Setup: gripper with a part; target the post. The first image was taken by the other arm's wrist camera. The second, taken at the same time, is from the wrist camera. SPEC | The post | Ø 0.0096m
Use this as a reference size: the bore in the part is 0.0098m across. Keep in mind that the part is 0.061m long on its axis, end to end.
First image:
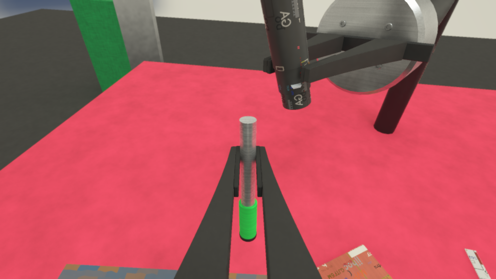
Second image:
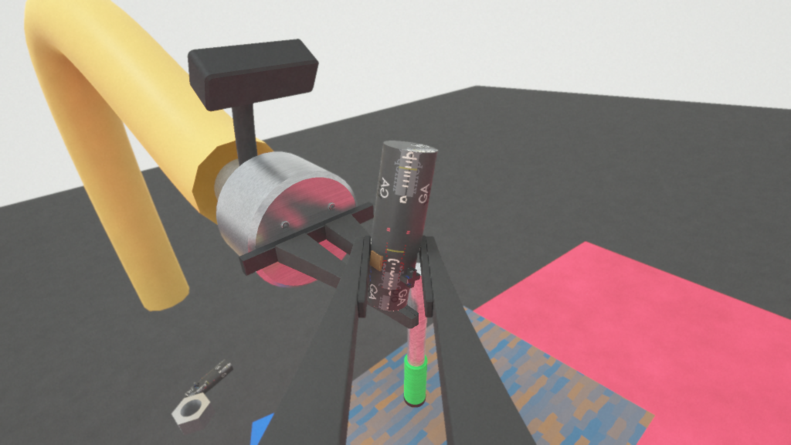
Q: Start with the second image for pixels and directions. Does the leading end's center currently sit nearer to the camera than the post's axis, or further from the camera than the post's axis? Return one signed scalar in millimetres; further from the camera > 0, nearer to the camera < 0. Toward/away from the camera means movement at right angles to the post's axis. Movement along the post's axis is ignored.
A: -27

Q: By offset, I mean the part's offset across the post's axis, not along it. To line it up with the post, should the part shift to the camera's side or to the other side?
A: the other side

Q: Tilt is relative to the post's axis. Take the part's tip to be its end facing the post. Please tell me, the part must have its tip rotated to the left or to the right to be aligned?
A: To the right.

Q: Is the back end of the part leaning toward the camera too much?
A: No

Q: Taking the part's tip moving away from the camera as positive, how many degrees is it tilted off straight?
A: -12°
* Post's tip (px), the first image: (247, 119)
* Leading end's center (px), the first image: (296, 103)
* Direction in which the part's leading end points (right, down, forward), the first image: [0.24, 0.81, 0.53]
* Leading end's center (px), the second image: (387, 299)
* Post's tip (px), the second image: (418, 269)
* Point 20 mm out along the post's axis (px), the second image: (420, 232)
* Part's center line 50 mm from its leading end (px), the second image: (405, 177)
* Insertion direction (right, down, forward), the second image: [0.01, 0.85, 0.52]
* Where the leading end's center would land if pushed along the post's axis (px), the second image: (387, 310)
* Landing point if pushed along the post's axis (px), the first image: (295, 112)
